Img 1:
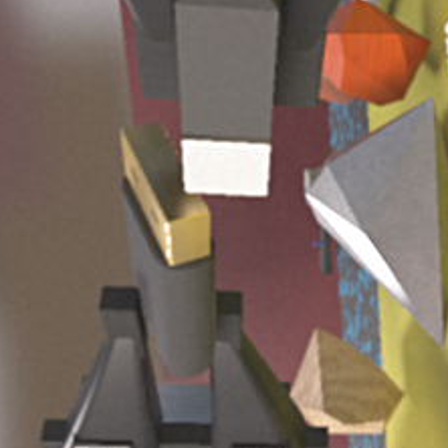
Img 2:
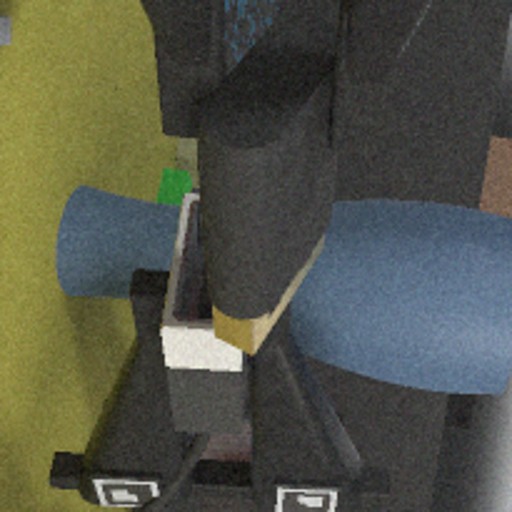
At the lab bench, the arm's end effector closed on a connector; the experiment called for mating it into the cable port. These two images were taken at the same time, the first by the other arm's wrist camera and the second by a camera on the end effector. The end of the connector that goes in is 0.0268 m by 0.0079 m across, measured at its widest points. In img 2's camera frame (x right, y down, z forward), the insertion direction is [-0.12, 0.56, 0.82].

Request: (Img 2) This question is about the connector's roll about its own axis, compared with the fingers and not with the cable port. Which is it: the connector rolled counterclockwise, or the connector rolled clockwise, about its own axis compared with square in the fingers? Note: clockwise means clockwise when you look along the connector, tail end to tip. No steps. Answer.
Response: clockwise
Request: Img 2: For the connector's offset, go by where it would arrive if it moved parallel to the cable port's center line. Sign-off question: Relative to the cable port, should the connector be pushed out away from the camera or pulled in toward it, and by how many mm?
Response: Out away from the camera, 9.5 mm
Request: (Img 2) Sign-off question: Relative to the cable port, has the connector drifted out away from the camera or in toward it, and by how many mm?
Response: In toward the camera, 9.5 mm
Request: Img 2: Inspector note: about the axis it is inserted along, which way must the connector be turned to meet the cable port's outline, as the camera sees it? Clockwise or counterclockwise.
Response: counterclockwise
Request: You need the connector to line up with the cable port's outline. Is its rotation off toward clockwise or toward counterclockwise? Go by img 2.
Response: It's off toward clockwise.
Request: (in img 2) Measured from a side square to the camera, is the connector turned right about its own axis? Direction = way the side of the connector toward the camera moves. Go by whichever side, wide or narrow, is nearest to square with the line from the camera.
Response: no
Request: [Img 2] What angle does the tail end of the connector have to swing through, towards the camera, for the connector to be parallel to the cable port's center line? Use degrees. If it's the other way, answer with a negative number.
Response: -3.5
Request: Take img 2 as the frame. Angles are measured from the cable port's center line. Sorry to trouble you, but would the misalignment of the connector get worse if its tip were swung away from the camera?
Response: Yes
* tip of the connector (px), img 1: [163, 168]
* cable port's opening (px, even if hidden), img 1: [230, 130]
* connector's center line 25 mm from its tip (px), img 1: [170, 258]
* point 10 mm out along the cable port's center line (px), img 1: [230, 167]
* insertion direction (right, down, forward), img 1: [0.09, -0.59, -0.80]
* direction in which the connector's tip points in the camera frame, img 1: [0.09, -0.64, -0.76]
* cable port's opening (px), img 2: [210, 258]
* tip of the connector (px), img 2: [270, 290]
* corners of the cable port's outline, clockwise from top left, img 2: [195, 202], [239, 206], [226, 320], [178, 316]
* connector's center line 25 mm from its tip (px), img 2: [272, 201]
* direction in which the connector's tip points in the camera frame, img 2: [-0.12, 0.50, 0.86]
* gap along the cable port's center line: 2.6 mm
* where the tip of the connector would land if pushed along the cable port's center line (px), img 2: [270, 299]
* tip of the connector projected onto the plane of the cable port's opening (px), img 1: [162, 158]
